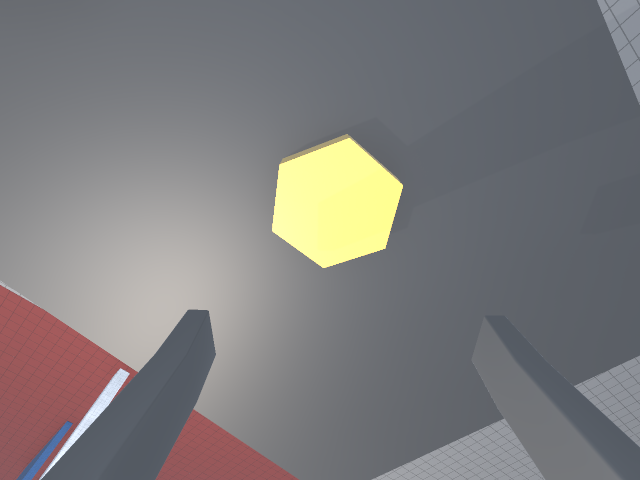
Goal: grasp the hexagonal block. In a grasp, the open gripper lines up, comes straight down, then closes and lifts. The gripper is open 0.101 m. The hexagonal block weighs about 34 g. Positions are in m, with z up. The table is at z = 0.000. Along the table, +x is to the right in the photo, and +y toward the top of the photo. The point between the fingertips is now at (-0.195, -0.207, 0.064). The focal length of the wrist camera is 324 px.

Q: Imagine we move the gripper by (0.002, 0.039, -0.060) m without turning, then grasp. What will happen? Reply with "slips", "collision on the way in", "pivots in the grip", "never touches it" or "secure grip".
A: secure grip
